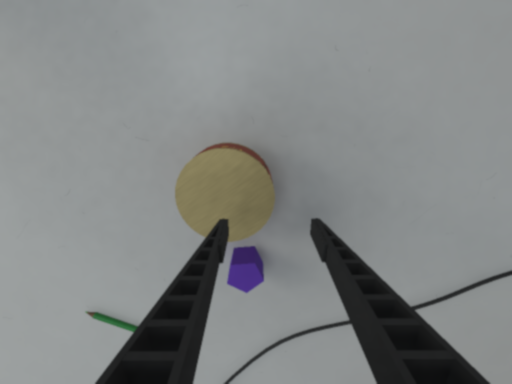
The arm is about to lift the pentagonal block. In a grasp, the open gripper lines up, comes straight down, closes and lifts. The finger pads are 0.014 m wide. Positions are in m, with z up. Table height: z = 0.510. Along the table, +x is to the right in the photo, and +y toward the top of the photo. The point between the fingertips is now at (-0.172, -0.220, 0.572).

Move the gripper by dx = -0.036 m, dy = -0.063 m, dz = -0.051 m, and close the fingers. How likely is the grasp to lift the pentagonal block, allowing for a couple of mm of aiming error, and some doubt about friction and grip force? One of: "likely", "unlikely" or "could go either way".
could go either way

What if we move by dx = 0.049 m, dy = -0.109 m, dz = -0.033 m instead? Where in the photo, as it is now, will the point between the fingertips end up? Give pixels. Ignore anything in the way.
(312, 304)

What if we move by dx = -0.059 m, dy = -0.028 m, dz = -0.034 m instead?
(203, 235)

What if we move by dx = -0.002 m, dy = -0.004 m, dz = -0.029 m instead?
(265, 215)

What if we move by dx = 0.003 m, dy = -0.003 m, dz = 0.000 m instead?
(273, 229)

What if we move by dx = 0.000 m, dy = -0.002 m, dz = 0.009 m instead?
(270, 234)

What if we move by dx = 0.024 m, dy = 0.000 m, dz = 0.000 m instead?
(301, 226)

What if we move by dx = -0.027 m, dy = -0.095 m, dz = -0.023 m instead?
(238, 301)

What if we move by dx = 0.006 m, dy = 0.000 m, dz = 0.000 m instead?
(277, 226)
